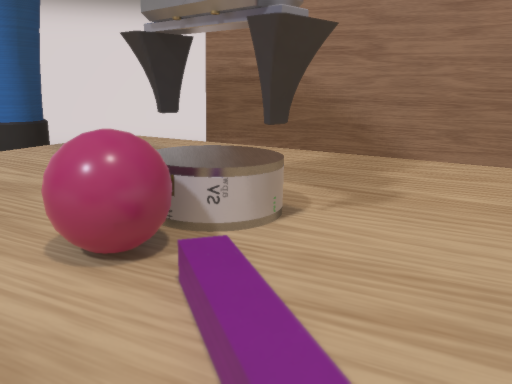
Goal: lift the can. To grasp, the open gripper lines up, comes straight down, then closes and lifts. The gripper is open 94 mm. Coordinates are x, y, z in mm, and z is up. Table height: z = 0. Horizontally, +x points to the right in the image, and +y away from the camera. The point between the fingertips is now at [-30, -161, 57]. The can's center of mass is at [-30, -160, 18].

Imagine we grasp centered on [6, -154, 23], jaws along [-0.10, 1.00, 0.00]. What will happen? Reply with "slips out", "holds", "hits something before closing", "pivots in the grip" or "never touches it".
slips out
